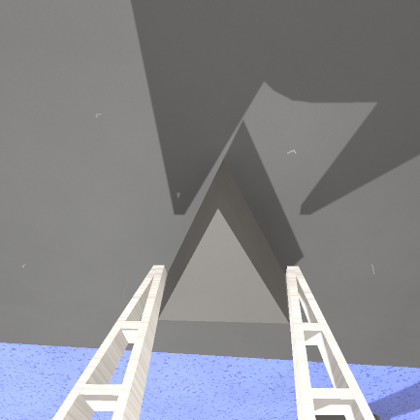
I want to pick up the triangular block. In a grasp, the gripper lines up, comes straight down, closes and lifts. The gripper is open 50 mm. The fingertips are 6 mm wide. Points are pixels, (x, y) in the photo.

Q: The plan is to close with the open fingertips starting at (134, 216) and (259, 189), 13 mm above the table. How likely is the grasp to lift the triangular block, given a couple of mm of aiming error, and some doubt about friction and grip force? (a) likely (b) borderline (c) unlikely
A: b
